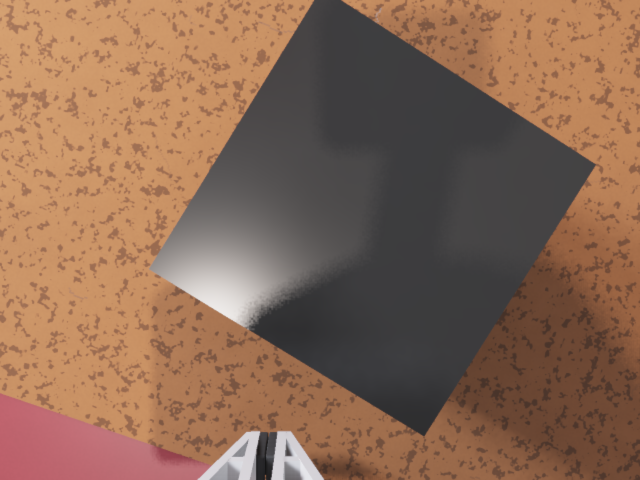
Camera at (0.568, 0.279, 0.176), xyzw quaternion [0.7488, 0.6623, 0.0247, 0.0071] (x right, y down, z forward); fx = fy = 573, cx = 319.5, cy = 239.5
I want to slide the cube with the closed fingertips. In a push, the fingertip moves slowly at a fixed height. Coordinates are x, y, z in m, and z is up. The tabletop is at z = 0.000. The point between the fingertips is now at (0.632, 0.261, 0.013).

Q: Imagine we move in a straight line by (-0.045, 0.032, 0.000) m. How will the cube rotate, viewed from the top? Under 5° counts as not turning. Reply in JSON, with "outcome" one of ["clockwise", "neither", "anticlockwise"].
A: {"outcome": "anticlockwise"}
